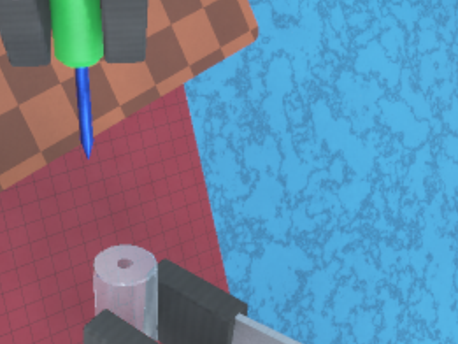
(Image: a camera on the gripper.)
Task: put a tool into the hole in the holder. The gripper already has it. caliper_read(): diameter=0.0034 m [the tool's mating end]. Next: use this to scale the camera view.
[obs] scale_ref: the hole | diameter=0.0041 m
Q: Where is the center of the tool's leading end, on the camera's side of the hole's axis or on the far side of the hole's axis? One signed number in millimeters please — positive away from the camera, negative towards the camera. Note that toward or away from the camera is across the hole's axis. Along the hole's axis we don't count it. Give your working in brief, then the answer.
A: Tip at (88, 158), hole at (124, 263)
Gap along the axis ≈ 29.4 mm
Pushed straight in, it lands at (93, 252)
Its miss has a component of 12.2 px away from the camera
Scale that way ≈ 2.3 px/mm
Offset = 12.2 / 2.3 = 5.3 mm
Answer: 5.3
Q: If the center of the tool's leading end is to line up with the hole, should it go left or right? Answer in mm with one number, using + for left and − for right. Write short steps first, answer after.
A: Tip at (88, 158), hole at (124, 263)
Gap along the axis ≈ 29.4 mm
Pushed straight in, it lands at (93, 252)
Its miss has a component of 30.5 px left
Scale that way ≈ 3.67 px/mm
Offset = 30.5 / 3.67 = 8.3 mm
Answer: -8.3
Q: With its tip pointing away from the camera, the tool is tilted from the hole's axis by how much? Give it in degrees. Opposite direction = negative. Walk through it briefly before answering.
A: If it were straight, the tool would be seen about 61° from end-on
It's seen about 61° from end-on
Its tail end leans 61 - 61 = 0°
Answer: 0
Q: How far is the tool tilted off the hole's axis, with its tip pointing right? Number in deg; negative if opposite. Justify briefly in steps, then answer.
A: Tip at (88, 158)
30 mm back along its center line: (79, 48)
If it were straight, that would be at (82, 48)
The difference has a component of 2.1 px left
At about 4.17 px/mm, that's 2.1 / 4.17 = 0.5 mm
Its tail end leans asin(0.5 / 30) = 1° that way, so its tip points right
Answer: 1
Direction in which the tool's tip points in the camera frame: [0.06, 0.92, 0.39]
